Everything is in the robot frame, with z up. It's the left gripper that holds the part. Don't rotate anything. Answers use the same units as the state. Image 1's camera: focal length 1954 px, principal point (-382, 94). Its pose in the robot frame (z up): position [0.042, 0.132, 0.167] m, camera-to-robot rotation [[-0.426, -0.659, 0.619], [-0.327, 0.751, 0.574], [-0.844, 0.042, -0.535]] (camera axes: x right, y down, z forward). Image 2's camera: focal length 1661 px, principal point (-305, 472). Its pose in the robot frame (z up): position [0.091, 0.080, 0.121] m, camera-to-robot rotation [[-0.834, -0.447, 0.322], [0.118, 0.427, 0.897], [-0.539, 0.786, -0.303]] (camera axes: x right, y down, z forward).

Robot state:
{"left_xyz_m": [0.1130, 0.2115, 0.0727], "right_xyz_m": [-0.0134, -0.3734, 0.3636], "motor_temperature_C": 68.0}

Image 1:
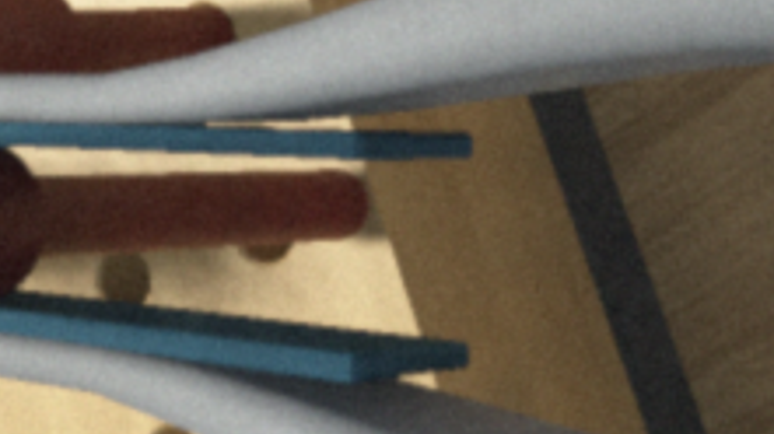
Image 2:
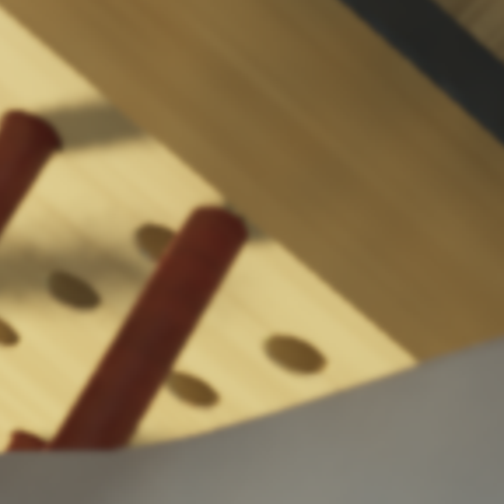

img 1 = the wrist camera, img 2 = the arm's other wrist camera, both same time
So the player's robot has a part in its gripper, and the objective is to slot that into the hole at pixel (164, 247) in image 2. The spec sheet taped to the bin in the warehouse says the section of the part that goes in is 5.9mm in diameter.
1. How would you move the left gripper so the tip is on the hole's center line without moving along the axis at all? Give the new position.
[0.1174, 0.2184, 0.0727]

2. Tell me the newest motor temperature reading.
68.0 C
